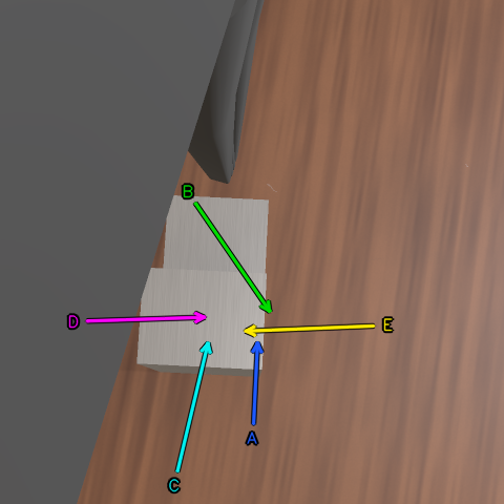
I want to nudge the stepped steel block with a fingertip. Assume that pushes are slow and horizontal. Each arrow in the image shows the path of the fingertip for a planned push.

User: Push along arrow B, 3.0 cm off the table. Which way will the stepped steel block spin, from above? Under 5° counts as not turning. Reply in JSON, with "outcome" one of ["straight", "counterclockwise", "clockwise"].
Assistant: {"outcome": "clockwise"}
